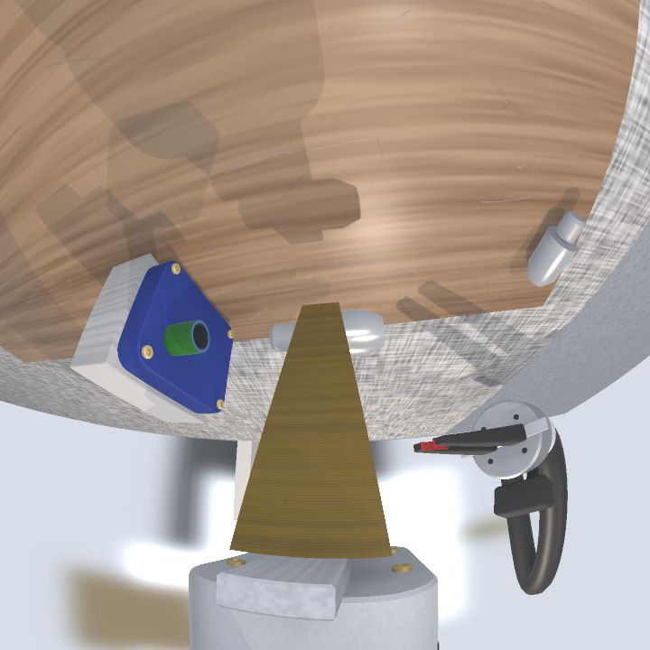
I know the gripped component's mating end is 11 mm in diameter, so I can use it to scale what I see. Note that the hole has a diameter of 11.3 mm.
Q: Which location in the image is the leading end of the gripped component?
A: [272, 338]
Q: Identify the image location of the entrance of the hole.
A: [200, 336]
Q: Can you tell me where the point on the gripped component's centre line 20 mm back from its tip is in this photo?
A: [322, 335]
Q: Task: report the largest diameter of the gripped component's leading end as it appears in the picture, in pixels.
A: 19
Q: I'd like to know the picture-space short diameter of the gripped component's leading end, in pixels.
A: 5
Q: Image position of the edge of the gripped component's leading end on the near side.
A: [269, 339]
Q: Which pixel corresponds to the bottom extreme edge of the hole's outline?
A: [202, 349]
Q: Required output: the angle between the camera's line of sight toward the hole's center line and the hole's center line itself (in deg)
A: 56
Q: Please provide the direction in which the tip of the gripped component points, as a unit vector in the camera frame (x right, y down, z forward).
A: [-0.99, 0.06, 0.09]
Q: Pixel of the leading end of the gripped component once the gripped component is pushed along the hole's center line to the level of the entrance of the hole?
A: [208, 346]
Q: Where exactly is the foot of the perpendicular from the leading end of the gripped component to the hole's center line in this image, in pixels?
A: [266, 326]
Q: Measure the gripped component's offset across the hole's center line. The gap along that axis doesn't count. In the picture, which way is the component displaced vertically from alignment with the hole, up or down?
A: Down
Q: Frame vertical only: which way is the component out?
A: Toward the bottom
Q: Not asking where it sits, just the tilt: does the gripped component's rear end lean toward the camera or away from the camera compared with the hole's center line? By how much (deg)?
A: 5 degrees away
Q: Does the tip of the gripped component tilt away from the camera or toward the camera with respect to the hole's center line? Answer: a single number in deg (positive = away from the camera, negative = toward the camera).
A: -5
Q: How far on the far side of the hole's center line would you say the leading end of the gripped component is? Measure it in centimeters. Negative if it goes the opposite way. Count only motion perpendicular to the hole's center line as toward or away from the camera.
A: 0.48
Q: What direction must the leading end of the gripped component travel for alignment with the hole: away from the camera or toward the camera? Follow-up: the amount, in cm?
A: 0.48 cm toward
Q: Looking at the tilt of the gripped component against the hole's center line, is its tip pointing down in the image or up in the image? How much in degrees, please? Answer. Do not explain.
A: 4 degrees up
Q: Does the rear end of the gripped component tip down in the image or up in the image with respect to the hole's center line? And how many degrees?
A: 4 degrees down
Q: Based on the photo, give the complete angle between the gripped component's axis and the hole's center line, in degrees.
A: 7
